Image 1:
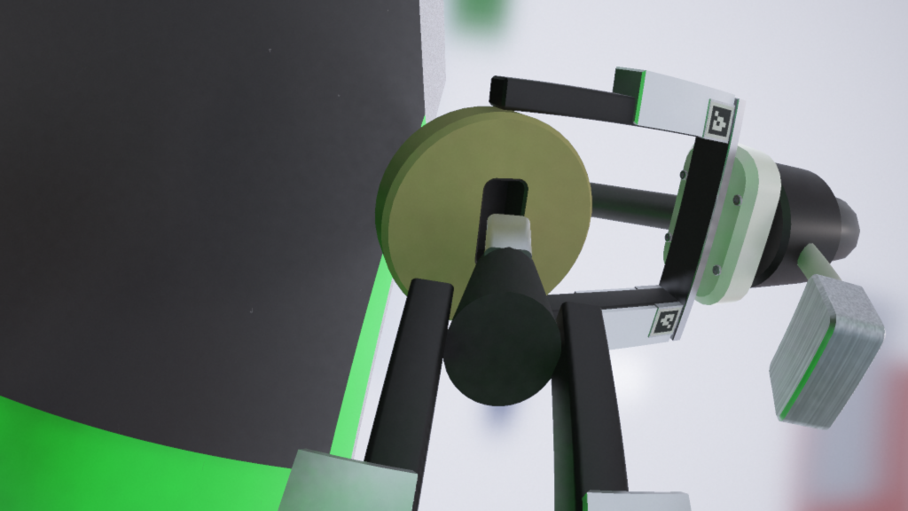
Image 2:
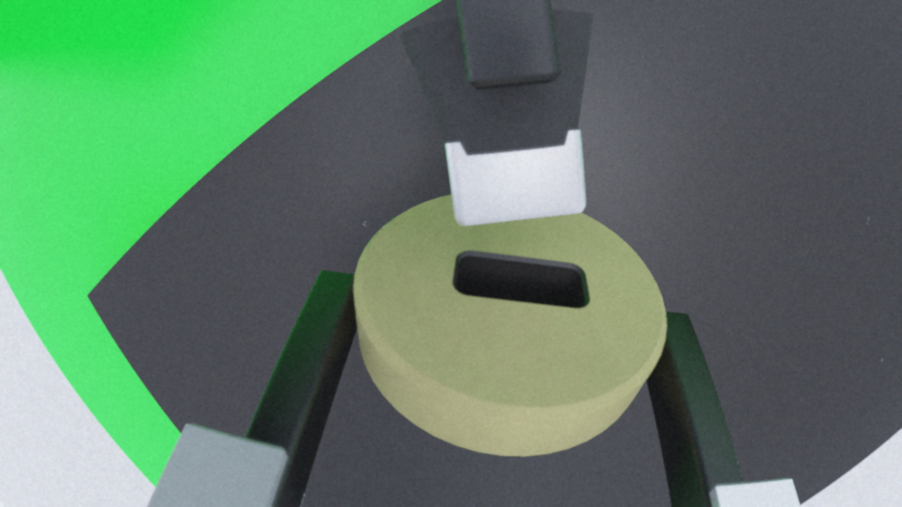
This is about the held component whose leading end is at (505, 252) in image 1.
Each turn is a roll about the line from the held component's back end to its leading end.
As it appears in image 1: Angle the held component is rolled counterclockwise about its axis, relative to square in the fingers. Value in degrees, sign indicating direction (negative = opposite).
+5
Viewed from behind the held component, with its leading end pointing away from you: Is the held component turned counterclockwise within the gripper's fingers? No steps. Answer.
Yes
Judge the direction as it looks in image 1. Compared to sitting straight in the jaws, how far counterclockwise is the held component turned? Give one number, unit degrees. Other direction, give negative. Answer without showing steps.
+5
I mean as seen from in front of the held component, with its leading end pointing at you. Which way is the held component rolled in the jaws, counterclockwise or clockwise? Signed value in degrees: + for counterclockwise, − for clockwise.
-5
